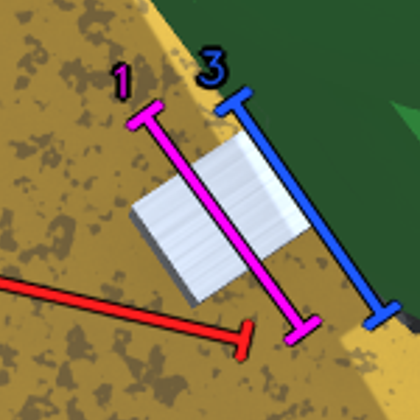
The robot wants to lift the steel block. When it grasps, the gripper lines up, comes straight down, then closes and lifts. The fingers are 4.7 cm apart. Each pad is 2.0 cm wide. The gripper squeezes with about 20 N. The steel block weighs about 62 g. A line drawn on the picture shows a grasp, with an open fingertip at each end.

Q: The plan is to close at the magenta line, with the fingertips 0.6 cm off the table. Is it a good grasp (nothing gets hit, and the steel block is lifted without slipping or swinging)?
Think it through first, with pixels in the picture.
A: Open fingertips: [145, 115] and [302, 330]
Way in: clear.
The fingers overlap it by 0.9 cm from their tips.
Width at the pads: 1.9 cm
Once gripped, the pads press on it head-on.
Weight: about 62 g
Center of mass: [226, 214], 0.1 cm horizontally from the middle of where it's gripped
The pads can hold that.
Answer: Yes
